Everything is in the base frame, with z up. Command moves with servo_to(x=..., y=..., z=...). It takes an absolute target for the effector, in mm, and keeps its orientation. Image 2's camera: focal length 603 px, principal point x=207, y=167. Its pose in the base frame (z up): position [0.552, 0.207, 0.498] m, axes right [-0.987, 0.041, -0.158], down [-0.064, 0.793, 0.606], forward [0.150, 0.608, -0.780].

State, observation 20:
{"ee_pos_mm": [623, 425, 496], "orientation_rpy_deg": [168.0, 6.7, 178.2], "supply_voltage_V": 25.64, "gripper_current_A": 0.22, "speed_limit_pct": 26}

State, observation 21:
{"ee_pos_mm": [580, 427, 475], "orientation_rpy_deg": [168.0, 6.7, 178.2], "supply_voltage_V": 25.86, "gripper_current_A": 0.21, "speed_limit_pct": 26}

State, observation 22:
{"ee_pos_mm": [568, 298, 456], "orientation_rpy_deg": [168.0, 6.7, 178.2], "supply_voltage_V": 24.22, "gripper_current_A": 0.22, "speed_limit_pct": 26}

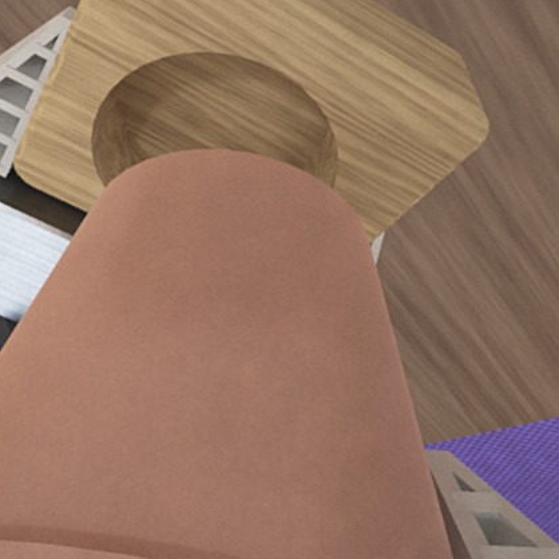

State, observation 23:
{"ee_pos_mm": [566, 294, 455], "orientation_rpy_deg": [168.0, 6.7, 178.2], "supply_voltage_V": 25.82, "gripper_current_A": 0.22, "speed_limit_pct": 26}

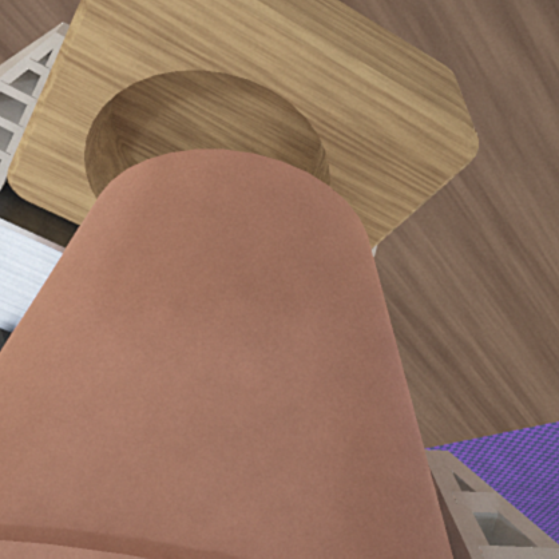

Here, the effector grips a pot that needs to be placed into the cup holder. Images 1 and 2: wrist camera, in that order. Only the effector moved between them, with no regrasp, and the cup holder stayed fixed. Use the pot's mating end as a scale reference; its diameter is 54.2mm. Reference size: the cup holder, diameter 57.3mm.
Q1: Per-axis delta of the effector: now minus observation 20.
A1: [-57, -131, -41]
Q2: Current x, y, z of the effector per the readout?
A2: [566, 294, 455]
